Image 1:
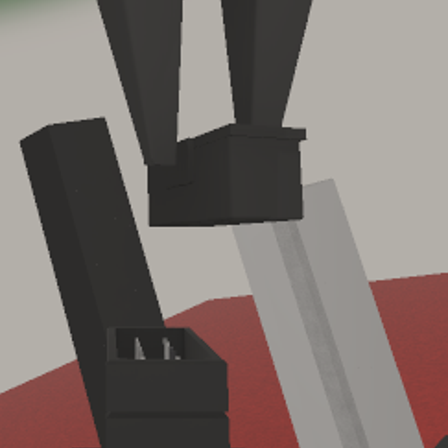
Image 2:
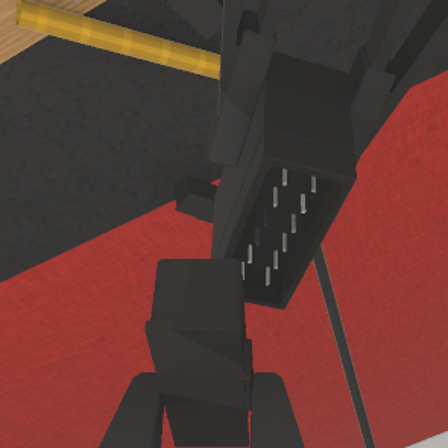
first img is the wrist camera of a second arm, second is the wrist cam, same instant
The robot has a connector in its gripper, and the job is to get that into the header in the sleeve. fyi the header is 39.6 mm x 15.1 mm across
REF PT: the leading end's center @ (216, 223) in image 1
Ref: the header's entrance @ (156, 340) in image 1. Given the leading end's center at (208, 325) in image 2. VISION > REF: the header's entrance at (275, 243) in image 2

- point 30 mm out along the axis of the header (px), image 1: (154, 181)
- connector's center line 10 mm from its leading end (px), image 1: (214, 173)
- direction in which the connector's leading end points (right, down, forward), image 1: [0.00, 0.98, -0.18]
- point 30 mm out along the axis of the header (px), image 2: (275, 362)
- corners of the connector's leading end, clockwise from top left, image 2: (156, 257), (241, 257), (249, 379), (181, 379)
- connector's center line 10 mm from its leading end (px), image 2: (205, 368)
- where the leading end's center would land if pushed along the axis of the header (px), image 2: (213, 241)
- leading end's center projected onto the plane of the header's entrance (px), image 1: (220, 338)
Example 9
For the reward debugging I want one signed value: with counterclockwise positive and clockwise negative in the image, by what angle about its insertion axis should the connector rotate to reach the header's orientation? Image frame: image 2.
-18°
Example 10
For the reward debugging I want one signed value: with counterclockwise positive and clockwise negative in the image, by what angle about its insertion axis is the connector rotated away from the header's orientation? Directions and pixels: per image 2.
18°
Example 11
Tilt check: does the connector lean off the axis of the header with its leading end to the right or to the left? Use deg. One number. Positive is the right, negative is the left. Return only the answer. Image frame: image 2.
0
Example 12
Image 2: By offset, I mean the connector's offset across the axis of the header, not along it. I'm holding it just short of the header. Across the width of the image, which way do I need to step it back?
To the right.
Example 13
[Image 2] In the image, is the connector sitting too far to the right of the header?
No
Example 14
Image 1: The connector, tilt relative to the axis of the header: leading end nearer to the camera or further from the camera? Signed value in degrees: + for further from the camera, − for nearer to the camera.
0
